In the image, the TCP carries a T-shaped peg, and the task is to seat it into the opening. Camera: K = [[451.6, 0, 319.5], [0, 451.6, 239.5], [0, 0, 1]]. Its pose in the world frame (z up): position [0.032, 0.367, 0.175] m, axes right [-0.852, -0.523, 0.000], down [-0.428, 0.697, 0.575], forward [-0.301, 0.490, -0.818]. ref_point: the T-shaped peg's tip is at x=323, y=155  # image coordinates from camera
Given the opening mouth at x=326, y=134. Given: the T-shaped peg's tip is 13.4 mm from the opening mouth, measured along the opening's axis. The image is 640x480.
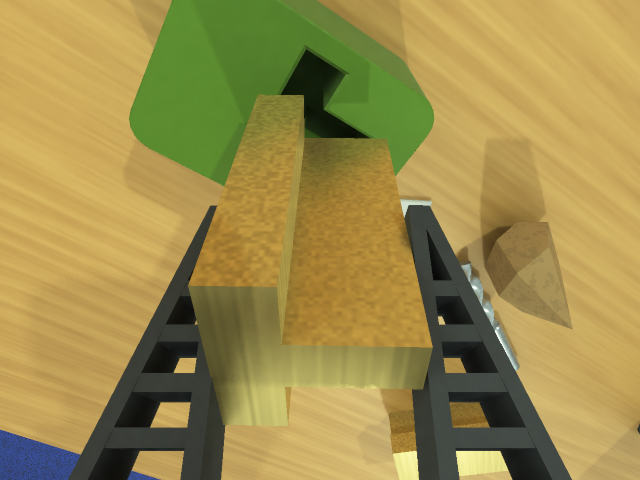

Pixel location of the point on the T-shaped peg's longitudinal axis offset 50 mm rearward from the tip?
x=320, y=277
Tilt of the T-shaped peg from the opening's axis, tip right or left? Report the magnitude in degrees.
right, 1°
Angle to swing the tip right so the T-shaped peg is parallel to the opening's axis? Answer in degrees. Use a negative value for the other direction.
-1
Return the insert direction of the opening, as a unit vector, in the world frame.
[0.00, 0.00, -1.00]
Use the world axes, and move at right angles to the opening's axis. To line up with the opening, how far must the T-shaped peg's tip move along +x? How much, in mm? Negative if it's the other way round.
-0.5
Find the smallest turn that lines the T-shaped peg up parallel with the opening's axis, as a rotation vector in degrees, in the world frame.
[3, 0, 0]
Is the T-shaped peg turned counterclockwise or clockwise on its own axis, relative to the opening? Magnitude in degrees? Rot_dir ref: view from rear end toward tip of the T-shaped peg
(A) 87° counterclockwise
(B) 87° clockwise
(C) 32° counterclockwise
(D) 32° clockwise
C
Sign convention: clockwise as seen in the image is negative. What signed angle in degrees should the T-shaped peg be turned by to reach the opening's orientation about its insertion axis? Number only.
-32
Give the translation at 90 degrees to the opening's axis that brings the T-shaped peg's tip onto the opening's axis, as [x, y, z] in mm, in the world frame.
[-0.5, -1.0, 0.0]
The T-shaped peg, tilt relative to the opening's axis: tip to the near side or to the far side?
near side
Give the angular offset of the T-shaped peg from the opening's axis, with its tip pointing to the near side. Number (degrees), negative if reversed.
3
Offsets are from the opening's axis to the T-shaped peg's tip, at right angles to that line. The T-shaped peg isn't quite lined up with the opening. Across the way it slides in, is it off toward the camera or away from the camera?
away
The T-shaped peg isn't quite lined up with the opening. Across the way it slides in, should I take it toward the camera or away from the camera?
toward
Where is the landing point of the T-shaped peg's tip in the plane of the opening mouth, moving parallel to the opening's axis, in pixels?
x=323, y=136
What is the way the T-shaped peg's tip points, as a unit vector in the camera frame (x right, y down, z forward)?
[0.02, -0.61, 0.79]
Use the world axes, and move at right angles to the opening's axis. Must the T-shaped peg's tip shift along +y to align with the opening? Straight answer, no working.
no
